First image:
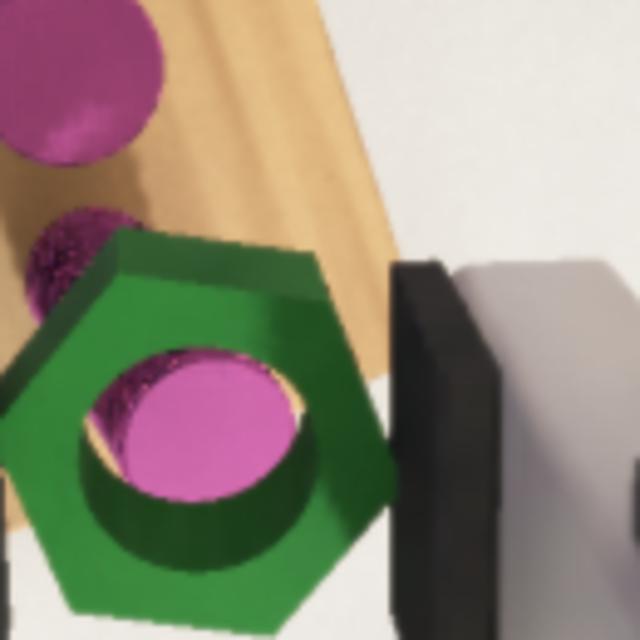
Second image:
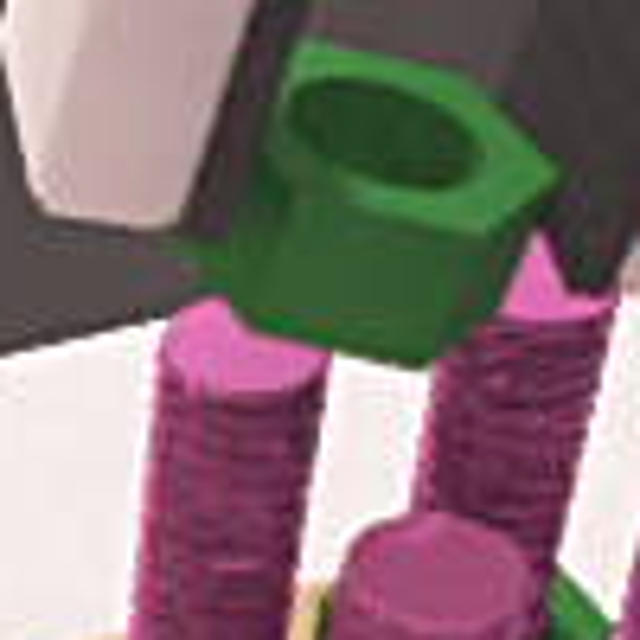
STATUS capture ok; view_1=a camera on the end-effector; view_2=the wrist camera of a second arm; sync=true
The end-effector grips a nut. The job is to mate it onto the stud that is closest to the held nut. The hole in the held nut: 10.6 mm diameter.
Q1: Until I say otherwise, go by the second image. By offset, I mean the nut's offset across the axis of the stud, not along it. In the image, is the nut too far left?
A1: No

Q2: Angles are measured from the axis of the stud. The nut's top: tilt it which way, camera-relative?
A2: Toward the camera.

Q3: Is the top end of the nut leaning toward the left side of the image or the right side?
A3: Right side

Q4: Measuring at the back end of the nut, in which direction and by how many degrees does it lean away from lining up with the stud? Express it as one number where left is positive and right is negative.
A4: -11.1°

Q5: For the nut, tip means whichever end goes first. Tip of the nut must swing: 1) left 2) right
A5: 2

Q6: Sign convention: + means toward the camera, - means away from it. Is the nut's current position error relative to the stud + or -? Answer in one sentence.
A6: The error is +.
